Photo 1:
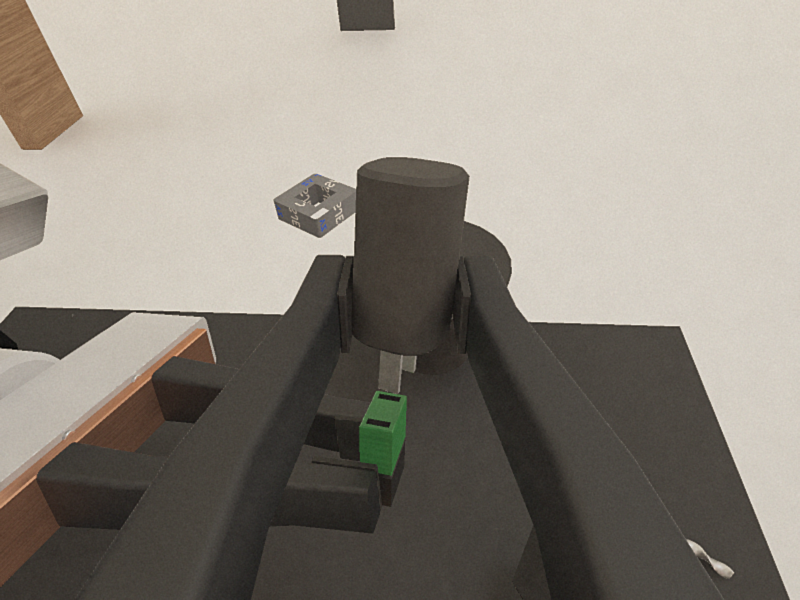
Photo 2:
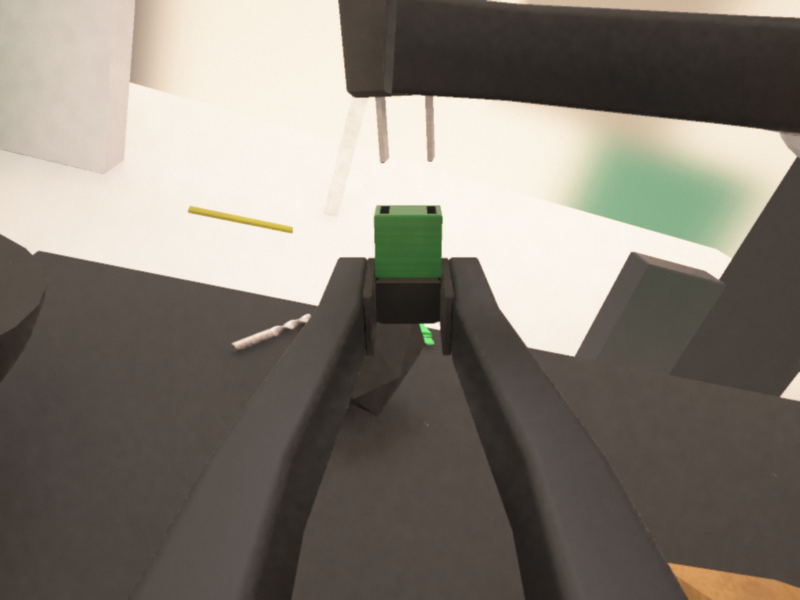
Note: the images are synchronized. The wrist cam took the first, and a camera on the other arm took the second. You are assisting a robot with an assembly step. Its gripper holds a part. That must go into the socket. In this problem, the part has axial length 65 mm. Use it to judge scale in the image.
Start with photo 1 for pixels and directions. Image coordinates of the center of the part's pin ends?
(397, 380)
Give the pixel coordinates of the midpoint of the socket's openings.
(384, 409)
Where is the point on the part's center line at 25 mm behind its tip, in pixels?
(403, 306)
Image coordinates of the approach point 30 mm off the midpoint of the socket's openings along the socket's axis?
(384, 328)
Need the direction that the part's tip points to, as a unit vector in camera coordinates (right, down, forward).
[-0.08, 0.91, 0.41]
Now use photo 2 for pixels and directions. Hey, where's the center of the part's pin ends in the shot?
(407, 160)
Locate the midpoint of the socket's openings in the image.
(408, 209)
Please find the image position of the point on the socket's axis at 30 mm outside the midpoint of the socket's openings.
(408, 92)
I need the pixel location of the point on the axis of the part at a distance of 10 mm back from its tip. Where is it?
(405, 122)
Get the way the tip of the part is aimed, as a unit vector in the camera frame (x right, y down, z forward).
[0.05, 0.92, 0.40]
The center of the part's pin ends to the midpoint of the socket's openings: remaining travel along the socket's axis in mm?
12.4 mm
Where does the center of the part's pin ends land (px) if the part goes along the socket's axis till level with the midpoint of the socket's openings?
(407, 205)
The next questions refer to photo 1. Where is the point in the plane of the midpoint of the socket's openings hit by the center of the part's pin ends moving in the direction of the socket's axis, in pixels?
(396, 411)
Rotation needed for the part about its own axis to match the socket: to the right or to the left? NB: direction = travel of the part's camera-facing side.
right
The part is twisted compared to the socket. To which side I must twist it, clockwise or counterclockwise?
Counterclockwise
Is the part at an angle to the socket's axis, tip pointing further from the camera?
no
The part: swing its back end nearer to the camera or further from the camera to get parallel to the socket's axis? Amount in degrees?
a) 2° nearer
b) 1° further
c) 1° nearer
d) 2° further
a
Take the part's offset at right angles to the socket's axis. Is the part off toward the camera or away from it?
toward
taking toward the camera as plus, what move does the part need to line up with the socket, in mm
-0.9 mm
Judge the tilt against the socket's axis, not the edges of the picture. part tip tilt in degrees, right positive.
-3
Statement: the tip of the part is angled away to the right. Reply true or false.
false
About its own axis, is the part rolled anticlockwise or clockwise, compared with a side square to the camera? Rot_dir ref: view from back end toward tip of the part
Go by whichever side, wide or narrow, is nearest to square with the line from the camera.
clockwise
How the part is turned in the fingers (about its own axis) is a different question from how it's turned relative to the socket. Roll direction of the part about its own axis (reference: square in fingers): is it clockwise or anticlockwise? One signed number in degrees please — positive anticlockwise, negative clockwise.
-22
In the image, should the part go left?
Yes
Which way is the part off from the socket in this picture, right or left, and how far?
Right, 3.9 mm
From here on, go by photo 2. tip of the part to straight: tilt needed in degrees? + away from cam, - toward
+2°
